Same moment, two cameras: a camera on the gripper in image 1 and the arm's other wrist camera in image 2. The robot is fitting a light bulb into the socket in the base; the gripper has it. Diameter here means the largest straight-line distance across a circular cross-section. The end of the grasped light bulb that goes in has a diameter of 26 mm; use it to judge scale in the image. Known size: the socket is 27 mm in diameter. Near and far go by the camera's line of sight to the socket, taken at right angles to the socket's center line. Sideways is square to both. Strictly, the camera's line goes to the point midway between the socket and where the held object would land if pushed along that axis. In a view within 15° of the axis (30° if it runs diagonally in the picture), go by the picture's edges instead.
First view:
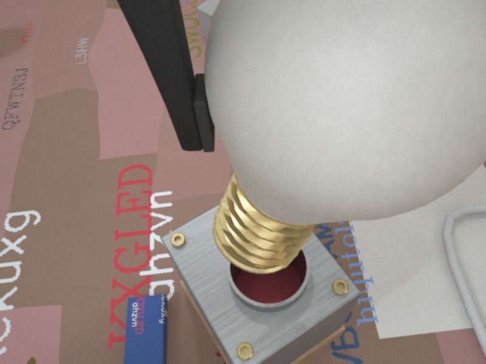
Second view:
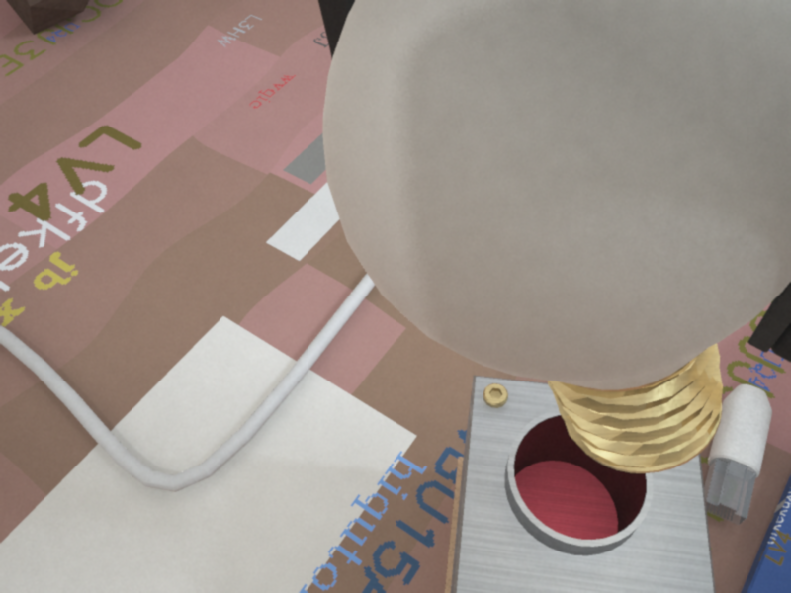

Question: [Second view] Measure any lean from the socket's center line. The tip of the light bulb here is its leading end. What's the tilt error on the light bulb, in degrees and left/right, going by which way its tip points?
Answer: 21° right
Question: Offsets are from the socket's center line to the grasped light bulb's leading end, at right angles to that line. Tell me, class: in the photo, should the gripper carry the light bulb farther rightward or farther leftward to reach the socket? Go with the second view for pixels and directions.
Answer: It should carry it farther leftward.
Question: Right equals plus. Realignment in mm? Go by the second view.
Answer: -4.2 mm
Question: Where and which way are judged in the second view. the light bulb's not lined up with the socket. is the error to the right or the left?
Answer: to the right
